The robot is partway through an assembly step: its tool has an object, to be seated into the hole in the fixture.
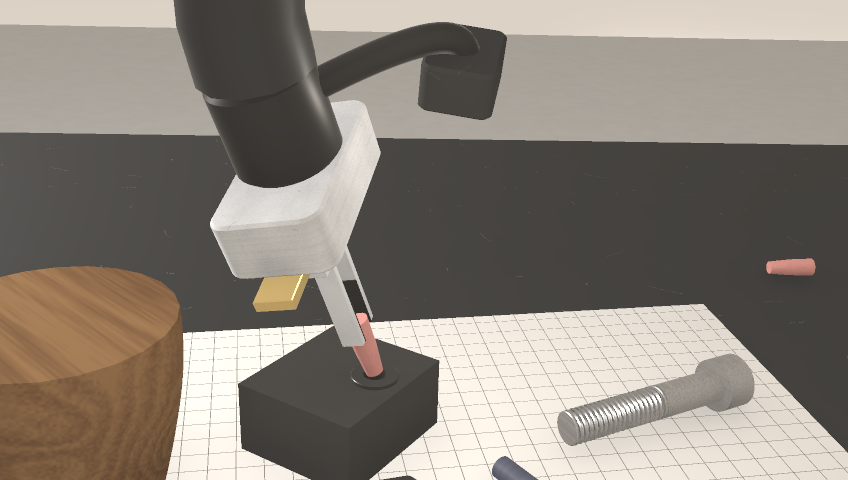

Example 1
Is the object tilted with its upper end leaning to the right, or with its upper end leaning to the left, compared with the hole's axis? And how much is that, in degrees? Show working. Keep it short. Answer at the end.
Bottom at (374, 371)
10 mm back along its center line: (369, 356)
If it were straight, that would be at (374, 354)
The difference has a component of 5.7 px to the left
At about 1.89 px/mm, that's 5.7 / 1.89 = 3.0 mm
Its upper end leans asin(3.0 / 10) = 17° that way, so its bottom points to the right
So: Left, 17 degrees
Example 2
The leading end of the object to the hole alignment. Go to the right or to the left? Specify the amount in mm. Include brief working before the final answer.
Bottom at (374, 371), hole at (374, 373)
Gap along the axis ≈ 1.6 mm
Pushed straight in, it lands at (374, 373)
Its miss has a component of 0.2 px to the left
Scale that way ≈ 1.87 px/mm
Offset = 0.2 / 1.87 = 0.1 mm
So: Right, 0.1 mm
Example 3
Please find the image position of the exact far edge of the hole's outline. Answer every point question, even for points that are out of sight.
(374, 367)
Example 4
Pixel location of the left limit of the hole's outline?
(362, 373)
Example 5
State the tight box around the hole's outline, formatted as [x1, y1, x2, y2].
[362, 367, 386, 380]
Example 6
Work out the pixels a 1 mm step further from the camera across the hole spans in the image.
1.0
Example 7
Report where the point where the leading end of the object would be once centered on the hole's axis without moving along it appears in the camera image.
(374, 371)
